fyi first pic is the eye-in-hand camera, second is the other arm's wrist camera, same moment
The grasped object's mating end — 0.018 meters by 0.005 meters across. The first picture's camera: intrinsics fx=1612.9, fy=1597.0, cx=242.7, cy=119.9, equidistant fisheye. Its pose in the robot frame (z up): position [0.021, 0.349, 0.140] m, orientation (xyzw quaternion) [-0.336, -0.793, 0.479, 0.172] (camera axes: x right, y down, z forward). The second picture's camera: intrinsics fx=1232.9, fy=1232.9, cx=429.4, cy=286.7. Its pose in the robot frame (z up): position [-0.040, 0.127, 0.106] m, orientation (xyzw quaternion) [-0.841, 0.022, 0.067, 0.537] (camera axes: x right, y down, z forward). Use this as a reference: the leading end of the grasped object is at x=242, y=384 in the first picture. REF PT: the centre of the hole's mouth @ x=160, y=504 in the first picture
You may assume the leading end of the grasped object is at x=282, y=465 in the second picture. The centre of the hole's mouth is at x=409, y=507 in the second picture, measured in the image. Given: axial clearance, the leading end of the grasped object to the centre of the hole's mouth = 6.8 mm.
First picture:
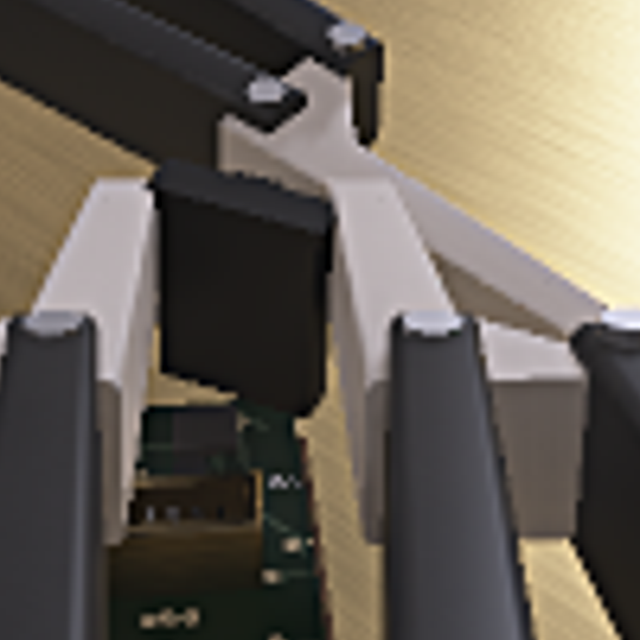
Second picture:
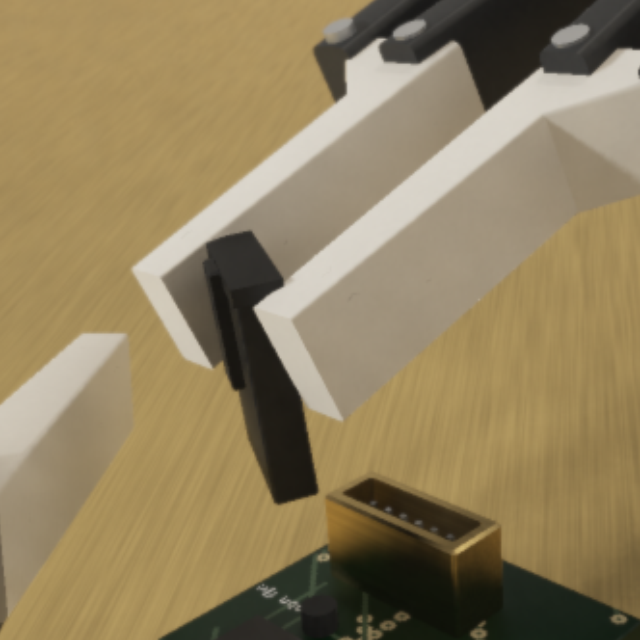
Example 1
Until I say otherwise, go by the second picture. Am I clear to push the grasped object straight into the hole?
Not yet. Tilt the grasped object's tail end 5° right, pivoting on its leading end. Twist it 30° counterclockwise, as seen from its tail end. Shift the grasped object 14 mm right. Then slide it straight in.

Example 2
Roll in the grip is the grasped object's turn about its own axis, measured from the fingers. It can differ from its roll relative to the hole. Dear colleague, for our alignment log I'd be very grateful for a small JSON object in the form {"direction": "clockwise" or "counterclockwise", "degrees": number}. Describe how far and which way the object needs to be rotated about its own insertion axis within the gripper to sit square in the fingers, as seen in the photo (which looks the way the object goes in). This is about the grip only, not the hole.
{"direction": "counterclockwise", "degrees": 26}

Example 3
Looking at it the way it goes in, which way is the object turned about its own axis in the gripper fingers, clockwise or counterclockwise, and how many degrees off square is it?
26° clockwise
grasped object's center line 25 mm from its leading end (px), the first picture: x=243, y=198
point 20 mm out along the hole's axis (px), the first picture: x=145, y=375
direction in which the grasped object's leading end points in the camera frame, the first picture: [0.00, 0.85, 0.53]
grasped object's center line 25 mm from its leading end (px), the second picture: x=242, y=262
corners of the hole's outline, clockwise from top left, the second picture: x=340, y=493, x=371, y=476, x=483, y=523, x=453, y=542
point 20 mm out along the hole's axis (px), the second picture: x=400, y=350
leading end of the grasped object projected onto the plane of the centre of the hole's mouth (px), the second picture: x=287, y=517
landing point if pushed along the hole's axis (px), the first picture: x=244, y=426
